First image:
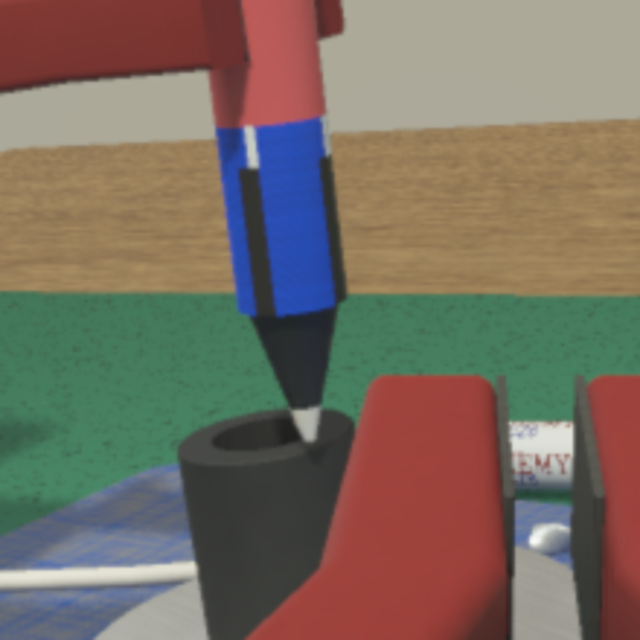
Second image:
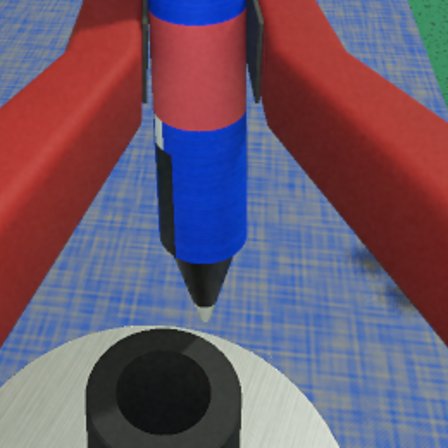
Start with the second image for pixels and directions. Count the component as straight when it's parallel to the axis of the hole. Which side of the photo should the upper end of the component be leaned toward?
The right.
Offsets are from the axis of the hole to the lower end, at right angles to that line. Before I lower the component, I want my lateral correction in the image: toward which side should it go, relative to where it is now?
The left.
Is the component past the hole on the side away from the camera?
Yes
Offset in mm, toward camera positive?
-14.1 mm
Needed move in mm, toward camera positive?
14.1 mm
